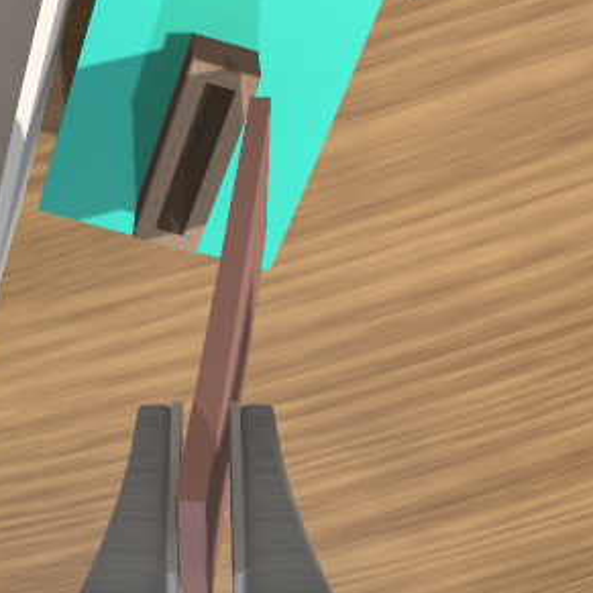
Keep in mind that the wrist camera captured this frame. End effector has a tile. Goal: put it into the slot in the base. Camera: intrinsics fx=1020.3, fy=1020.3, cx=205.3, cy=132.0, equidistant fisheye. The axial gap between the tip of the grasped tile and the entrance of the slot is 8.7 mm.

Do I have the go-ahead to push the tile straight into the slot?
Not yet. Swing the tile's back end 8° right and 7° towards the camera, pivoting on its tip. Roll it 17° clockwise, as seen from its back end. Shift the tile 11.4 mm left and 3.4 mm away from the camera. Then slide it straight in.
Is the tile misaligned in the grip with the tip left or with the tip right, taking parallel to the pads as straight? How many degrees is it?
8° right
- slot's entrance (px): [193, 162]
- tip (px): [258, 168]
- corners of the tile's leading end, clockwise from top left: [250, 95], [271, 96], [266, 233], [247, 232]
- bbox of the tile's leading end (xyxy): [247, 95, 271, 233]
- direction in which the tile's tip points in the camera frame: [0.14, -0.58, 0.80]
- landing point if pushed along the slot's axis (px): [256, 143]
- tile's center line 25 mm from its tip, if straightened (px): [266, 251]
